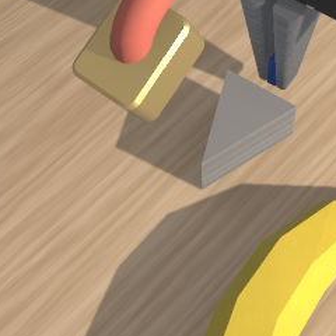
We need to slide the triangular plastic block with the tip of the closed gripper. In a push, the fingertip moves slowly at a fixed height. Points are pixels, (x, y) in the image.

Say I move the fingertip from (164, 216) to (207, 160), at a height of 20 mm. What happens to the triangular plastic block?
It slides along with almost no turn.
